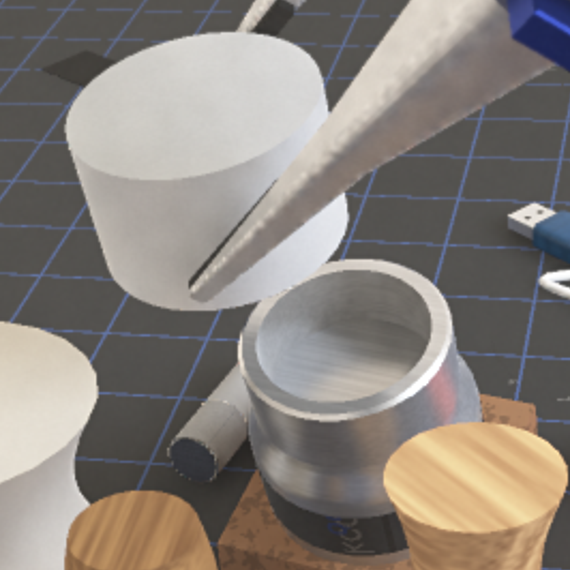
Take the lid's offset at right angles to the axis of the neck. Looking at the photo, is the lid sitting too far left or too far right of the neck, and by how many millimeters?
Too far left, 18 mm
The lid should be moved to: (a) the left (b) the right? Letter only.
b
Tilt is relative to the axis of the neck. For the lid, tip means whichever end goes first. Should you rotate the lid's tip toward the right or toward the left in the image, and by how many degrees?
Toward the right, 2°
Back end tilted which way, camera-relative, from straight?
Away from the camera.
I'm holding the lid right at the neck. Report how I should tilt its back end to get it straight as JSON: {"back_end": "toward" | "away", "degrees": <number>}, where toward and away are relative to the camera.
{"back_end": "toward", "degrees": 7}
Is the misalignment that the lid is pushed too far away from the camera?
Yes
